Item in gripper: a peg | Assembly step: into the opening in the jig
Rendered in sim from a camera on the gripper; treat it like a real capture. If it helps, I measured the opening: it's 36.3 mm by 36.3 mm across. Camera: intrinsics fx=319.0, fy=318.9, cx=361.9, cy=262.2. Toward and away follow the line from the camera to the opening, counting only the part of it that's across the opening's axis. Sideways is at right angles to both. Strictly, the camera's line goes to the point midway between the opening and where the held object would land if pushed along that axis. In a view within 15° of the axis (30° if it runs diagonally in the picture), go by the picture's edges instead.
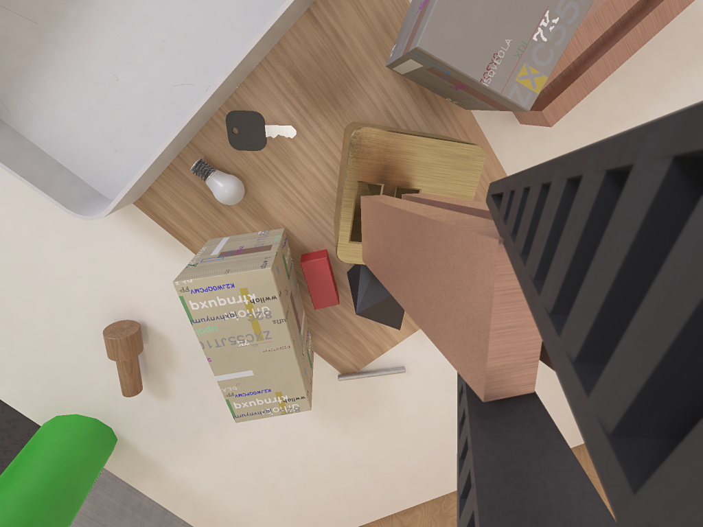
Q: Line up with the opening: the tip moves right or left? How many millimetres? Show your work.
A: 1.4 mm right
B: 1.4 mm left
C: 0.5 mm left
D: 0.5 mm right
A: Tip at [392, 227], opening at [384, 216]
Gap along the axis ≈ 16.7 mm
Pushed straight in, it lands at [387, 217]
Its miss has a component of 2.4 px right
Scale that way ≈ 1.69 px/mm
Offset = 2.4 / 1.69 = 1.4 mm
Answer: B

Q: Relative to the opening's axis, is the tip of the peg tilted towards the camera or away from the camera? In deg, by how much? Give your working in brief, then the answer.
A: Tip at [392, 227]
50 mm back along its center line: [431, 247]
If it were straight, that would be at [415, 268]
The difference has a component of 10.3 px towards the camera
At about 2.11 px/mm, that's 10.3 / 2.11 = 4.9 mm
Its tail end leans asin(4.9 / 50) = 6° that way, so its tip points away from the camera
Answer: away, 6 degrees

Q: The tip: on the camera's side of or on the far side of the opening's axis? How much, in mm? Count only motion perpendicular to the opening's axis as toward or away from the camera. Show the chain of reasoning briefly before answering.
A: Tip at [392, 227], opening at [384, 216]
Gap along the axis ≈ 16.7 mm
Pushed straight in, it lands at [387, 217]
Its miss has a component of 2.4 px away from the camera
Scale that way ≈ 1.57 px/mm
Offset = 2.4 / 1.57 = 1.5 mm
Answer: far side, 1.5 mm

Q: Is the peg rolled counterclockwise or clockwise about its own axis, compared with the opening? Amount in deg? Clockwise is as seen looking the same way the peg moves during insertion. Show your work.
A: Across its tip, its midline runs from [392, 258] to [392, 194]
Matched to the opening, that would run from [388, 258] to [397, 194]
So it's rolled about 8° counterclockwise
Answer: counterclockwise, 8 degrees

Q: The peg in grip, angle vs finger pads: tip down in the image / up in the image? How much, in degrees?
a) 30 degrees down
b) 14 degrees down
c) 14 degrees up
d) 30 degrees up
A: b
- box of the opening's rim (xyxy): [350, 183, 419, 246]
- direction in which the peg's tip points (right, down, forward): [-0.22, -0.27, 0.94]
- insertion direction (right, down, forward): [-0.10, -0.44, 0.89]
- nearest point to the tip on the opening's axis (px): [389, 226]
